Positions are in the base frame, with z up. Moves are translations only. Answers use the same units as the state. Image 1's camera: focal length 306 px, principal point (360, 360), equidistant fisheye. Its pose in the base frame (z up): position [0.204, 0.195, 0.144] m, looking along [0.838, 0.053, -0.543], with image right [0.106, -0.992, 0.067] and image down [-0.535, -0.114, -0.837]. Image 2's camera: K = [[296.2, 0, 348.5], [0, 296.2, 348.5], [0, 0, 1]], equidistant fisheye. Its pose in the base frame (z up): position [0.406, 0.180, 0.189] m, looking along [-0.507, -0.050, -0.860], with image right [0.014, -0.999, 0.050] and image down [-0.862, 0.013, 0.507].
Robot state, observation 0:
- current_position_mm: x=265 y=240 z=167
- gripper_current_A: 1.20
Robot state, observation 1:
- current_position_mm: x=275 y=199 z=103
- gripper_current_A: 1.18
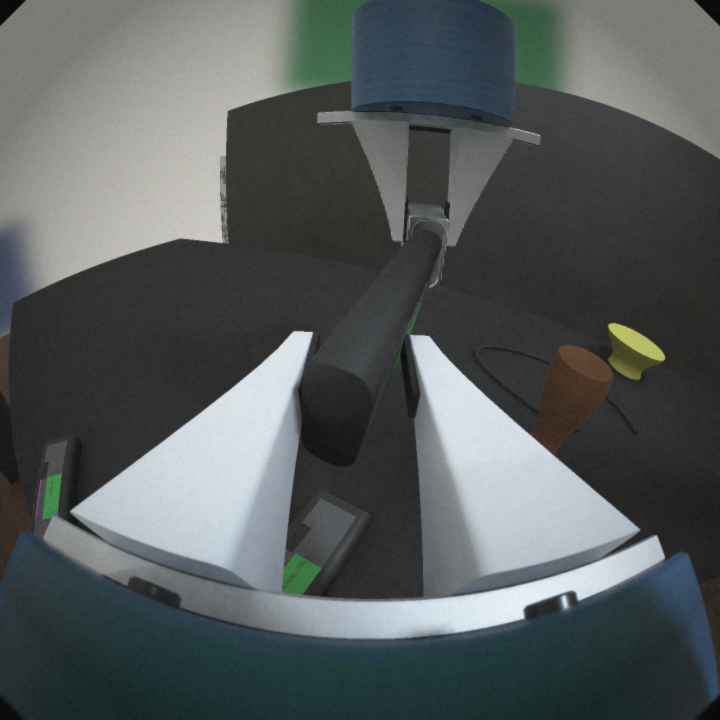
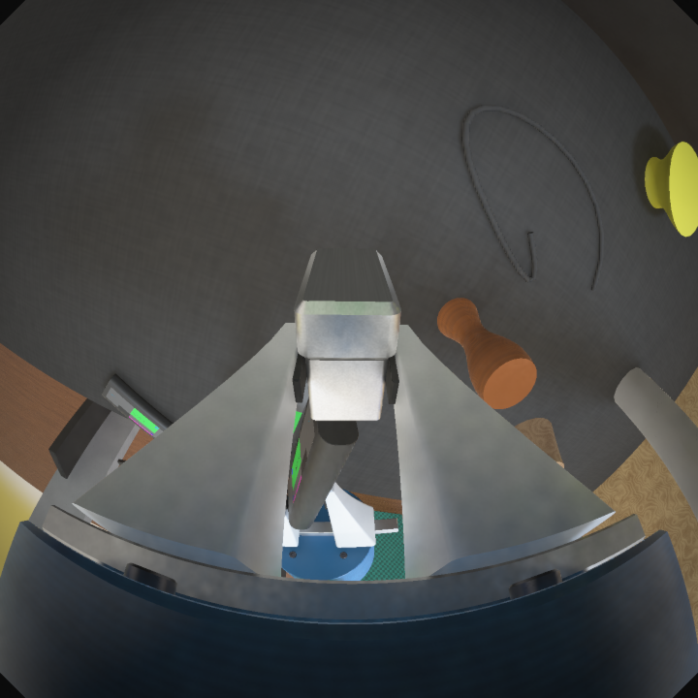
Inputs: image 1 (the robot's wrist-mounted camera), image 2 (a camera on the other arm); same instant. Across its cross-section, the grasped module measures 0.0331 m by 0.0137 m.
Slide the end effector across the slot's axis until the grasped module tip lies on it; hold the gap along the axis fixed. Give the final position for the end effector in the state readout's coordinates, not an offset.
x=275 y=195 z=103
